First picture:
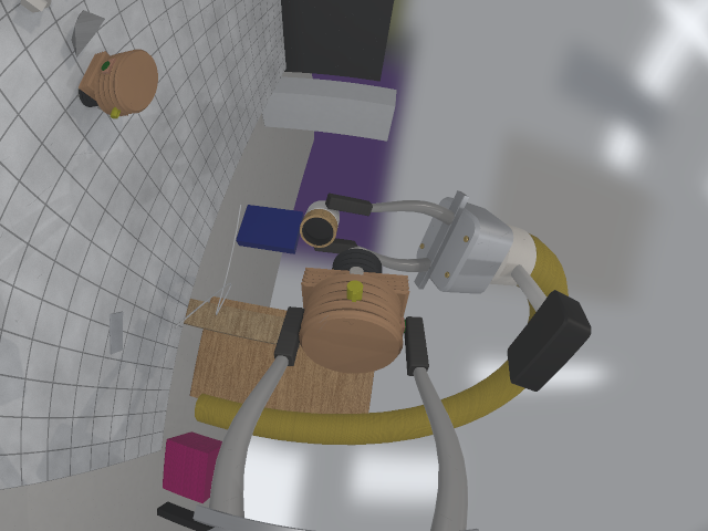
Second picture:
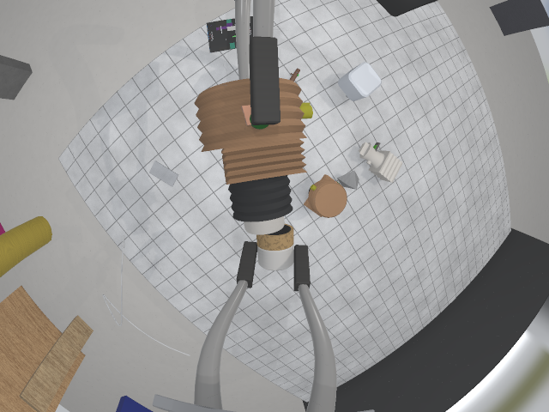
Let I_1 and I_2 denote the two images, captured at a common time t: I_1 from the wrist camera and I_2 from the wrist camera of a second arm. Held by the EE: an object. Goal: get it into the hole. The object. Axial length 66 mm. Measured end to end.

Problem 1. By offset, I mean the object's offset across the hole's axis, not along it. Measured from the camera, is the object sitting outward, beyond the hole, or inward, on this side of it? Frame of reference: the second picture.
Inward
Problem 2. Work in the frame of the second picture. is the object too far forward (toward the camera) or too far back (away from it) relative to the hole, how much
too far forward, 28.5 mm
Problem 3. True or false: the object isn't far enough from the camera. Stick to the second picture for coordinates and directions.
True
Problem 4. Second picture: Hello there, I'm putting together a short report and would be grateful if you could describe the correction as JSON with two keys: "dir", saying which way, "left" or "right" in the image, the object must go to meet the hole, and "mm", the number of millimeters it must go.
{"dir": "right", "mm": 5.5}
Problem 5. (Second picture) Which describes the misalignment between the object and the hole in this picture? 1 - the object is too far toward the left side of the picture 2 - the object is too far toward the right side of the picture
1
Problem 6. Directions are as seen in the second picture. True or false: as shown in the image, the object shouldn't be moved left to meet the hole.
True
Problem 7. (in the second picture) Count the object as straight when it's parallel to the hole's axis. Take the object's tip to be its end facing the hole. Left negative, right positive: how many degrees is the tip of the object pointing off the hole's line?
5°
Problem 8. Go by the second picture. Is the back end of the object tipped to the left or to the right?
left
